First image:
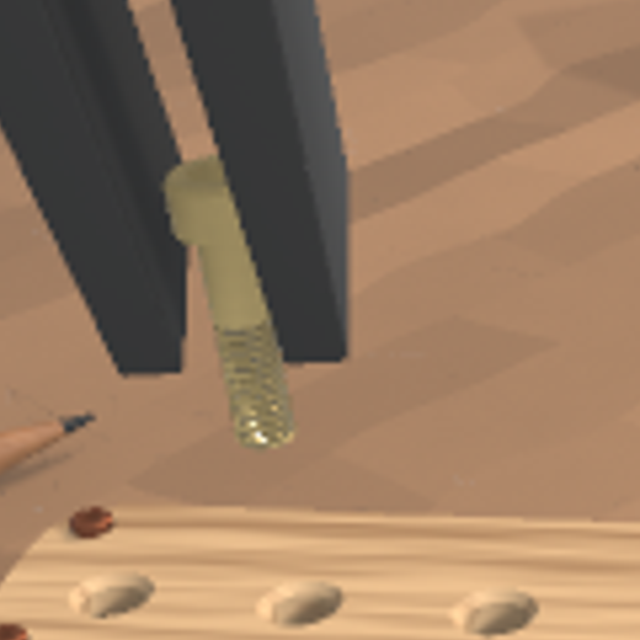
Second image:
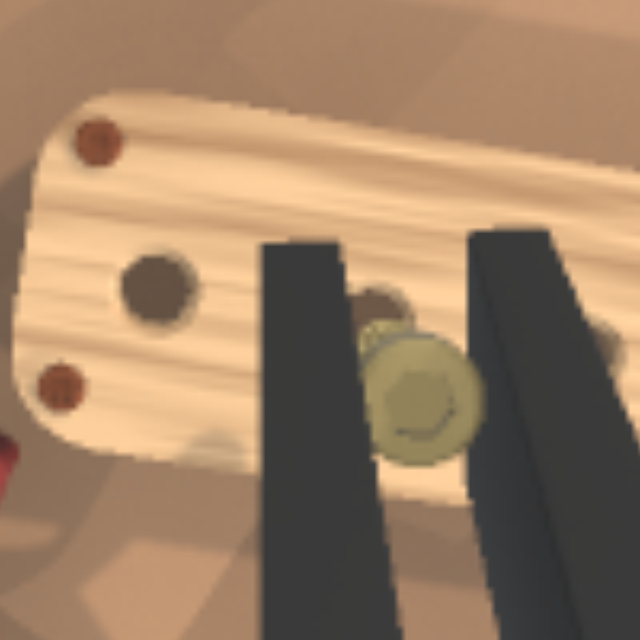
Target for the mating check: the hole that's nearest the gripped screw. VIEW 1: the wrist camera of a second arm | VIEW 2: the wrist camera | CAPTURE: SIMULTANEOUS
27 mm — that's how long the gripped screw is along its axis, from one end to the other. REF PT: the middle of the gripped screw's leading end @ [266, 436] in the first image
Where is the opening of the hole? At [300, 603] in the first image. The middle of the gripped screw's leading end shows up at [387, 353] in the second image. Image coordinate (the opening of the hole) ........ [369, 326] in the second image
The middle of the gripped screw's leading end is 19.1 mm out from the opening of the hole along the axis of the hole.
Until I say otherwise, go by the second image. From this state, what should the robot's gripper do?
It's lined up and straight, so push it straight in.

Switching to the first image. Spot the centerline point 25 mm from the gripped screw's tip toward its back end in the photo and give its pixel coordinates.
[217, 190]

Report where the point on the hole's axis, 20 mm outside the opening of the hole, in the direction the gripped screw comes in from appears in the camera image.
[264, 427]

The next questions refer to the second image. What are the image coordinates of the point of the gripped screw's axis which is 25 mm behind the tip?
[417, 400]

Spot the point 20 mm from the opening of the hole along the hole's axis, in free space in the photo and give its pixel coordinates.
[388, 354]

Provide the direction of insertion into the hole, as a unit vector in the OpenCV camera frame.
[-0.02, -0.08, 1.00]

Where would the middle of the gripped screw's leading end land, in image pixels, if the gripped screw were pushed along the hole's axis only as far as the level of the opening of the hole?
[370, 326]

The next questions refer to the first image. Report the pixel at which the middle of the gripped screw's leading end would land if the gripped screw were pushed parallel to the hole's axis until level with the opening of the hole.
[300, 603]
